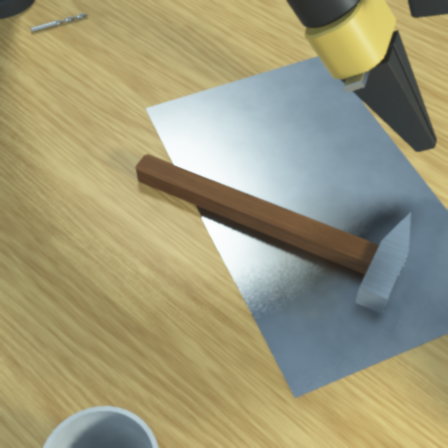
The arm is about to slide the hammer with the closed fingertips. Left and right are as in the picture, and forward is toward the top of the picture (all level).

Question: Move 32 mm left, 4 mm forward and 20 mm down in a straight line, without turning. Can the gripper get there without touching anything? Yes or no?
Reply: Yes
